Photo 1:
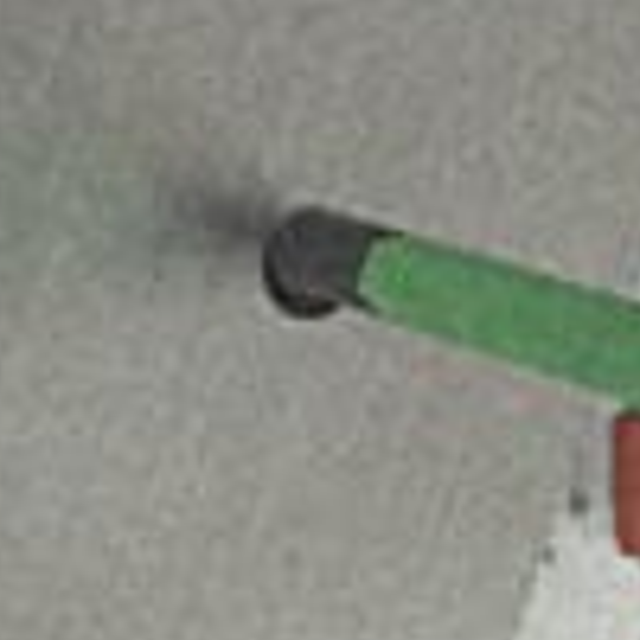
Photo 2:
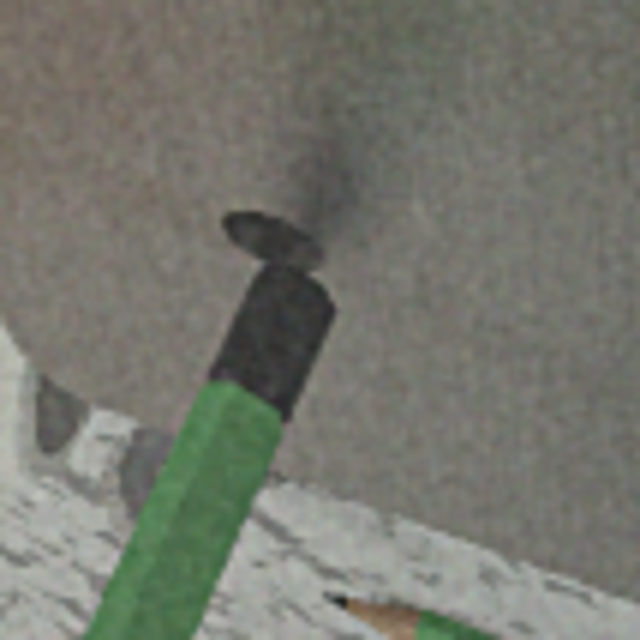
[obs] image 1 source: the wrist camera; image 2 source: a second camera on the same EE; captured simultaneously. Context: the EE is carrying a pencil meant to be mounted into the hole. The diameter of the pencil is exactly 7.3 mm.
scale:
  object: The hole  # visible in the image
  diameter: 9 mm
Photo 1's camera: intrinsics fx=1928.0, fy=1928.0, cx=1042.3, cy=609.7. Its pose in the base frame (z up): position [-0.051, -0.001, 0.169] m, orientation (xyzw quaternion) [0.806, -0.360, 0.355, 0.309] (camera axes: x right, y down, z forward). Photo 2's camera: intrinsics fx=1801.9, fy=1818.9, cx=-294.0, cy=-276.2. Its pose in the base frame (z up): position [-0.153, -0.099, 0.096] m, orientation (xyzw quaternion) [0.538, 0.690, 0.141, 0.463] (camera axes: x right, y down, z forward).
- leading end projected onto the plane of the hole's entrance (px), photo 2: (308, 259)
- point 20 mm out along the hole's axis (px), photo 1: (455, 304)
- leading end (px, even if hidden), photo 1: (303, 246)
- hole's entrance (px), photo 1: (309, 268)

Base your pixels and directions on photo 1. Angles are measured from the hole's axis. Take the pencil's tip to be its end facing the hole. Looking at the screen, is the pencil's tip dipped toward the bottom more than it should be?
No

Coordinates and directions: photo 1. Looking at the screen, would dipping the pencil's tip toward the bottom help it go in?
Yes
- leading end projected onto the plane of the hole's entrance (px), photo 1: (285, 242)

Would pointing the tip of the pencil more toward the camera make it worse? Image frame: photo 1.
Yes

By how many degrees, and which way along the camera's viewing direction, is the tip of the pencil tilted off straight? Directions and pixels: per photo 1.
3° toward the camera
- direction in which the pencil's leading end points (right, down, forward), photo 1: [-0.81, -0.29, 0.51]
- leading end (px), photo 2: (299, 285)

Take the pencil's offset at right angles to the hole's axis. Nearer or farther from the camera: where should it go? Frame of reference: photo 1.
farther

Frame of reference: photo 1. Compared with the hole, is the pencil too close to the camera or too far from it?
Too close
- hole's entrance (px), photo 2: (273, 242)
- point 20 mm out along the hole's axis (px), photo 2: (194, 452)
